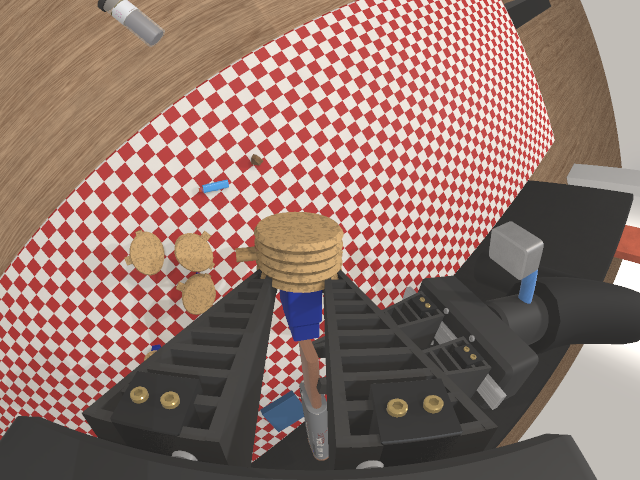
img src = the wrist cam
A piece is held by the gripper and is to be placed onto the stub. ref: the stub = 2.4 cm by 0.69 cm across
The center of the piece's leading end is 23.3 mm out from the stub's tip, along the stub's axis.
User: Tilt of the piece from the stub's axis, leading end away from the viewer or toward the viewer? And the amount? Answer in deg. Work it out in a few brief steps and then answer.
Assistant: If it were straight, the piece would be seen about 46° from end-on
It's seen about 54° from end-on
Its back end leans 54 - 46 = 8° away from the viewer, so its leading end points toward the viewer
So: 8° toward
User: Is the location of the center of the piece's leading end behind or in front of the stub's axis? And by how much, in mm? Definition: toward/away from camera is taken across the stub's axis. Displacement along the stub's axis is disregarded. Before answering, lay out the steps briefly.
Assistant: Leading end at [300, 322], stub at [307, 347]
Gap along the axis ≈ 23.3 mm
Pushed straight on, it lands at [303, 351]
Its miss has a component of 2.9 px toward the viewer
Scale that way ≈ 1.28 px/mm
Offset = 2.9 / 1.28 = 2.3 mm
So: 2.3 mm in front
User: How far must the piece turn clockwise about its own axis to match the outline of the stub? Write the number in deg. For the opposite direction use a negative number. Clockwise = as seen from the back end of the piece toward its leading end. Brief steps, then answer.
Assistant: Across its leading end, its midline runs from [288, 324] to [312, 321]
Matched to the stub, that would run from [288, 324] to [311, 320]
So it's rolled about 2° clockwise
So: -2
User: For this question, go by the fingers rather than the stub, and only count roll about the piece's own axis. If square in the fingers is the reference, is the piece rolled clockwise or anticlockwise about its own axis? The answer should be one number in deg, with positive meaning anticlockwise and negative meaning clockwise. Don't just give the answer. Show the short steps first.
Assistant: Across its leading end, its midline runs from [288, 324] to [312, 321]
Square in the fingers, that would run from [287, 322] to [312, 322]
So it's rolled about 15° anticlockwise
So: 15
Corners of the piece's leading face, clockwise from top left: [282, 309], [305, 306], [319, 337], [294, 342]
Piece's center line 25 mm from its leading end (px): [299, 281]
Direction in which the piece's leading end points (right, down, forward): [0.00, 0.93, 0.37]
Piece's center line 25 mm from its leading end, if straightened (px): [295, 285]
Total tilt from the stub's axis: 9°
